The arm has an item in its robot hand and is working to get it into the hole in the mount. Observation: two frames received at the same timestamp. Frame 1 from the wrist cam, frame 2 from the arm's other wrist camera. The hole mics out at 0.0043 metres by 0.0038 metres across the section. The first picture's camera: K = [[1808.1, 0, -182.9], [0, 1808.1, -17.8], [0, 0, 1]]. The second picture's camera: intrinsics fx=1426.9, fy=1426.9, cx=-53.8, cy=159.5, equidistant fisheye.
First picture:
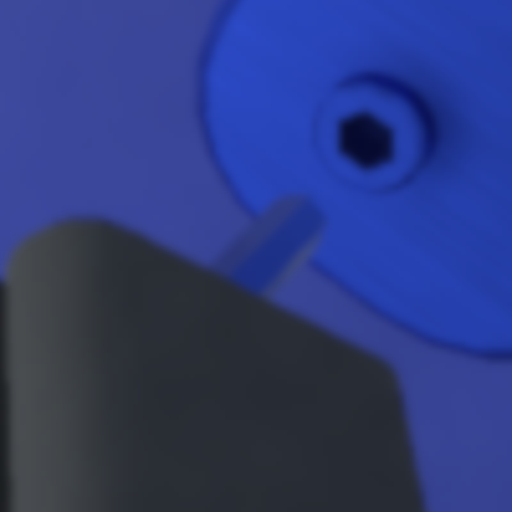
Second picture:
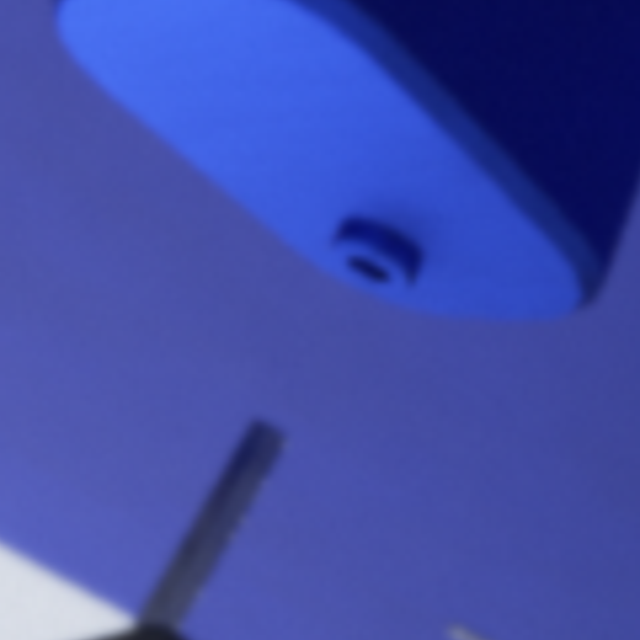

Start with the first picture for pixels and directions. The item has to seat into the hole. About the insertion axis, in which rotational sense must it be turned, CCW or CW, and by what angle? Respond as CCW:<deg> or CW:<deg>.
CCW:18.4
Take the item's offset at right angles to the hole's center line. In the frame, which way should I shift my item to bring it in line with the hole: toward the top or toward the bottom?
bottom
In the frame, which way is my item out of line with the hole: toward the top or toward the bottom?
top
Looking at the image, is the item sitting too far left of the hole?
No
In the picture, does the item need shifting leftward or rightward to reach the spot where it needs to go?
It needs shifting leftward.
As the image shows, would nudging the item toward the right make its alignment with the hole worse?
Yes
